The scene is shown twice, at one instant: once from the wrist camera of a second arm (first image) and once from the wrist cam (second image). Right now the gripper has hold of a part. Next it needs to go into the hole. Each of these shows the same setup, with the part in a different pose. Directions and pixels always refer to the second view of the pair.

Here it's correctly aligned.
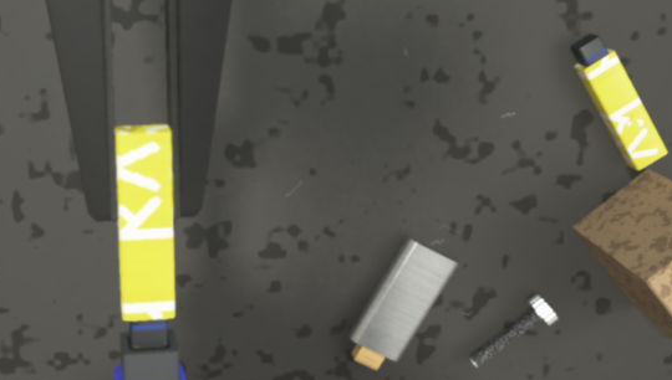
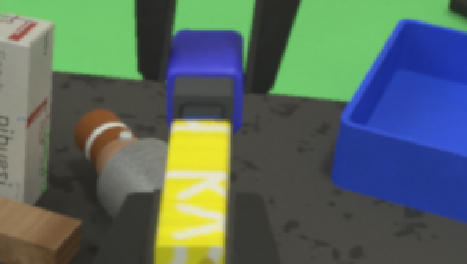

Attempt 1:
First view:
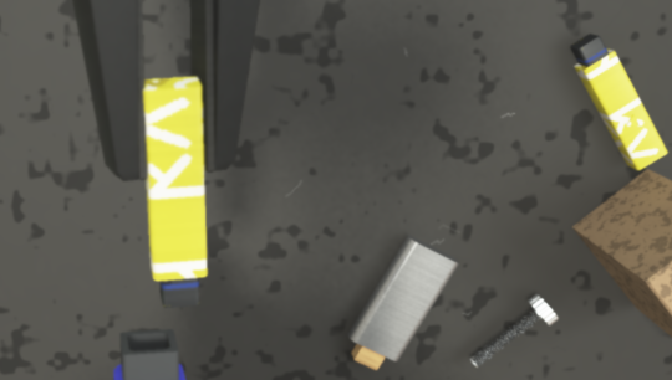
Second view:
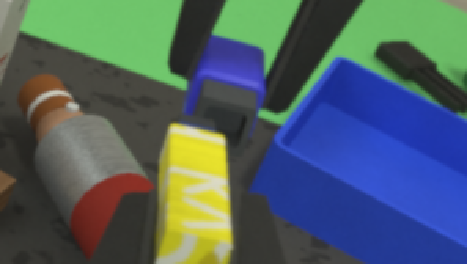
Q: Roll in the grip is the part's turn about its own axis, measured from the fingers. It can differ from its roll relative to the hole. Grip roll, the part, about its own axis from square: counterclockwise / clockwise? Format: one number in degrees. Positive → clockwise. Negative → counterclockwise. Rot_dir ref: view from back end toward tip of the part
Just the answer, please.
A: 15.6
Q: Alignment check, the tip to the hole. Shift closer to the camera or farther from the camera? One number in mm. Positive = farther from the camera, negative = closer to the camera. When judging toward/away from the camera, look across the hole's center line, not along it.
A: 3.8
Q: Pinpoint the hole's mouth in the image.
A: (222, 127)

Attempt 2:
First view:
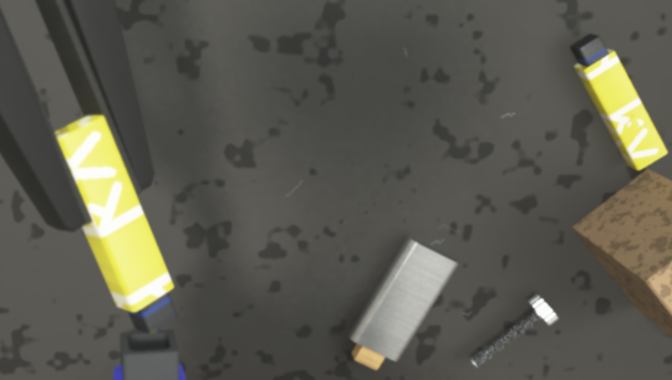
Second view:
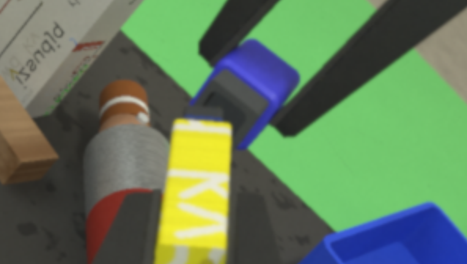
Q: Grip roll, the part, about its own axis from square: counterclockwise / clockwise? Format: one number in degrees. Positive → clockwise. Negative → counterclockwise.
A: 4.3
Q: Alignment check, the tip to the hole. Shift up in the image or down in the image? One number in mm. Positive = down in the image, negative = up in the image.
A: 0.1
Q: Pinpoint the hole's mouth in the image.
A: (219, 118)
